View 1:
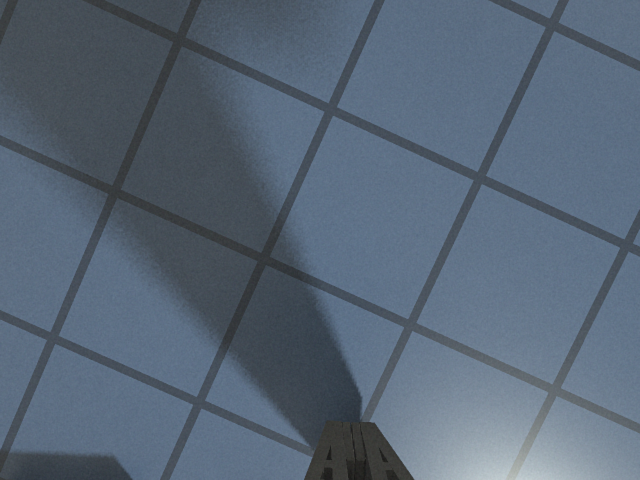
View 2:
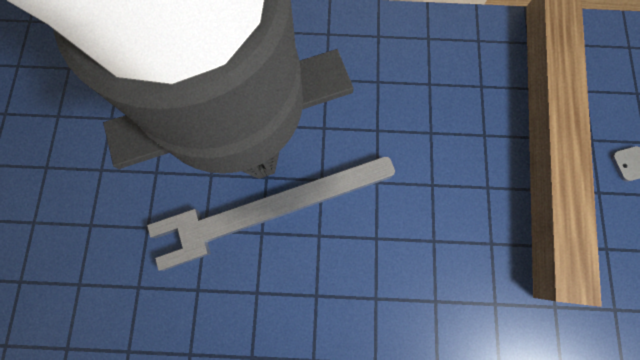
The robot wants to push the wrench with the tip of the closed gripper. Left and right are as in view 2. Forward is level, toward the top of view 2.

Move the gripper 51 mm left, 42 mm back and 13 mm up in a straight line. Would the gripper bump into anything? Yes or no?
No
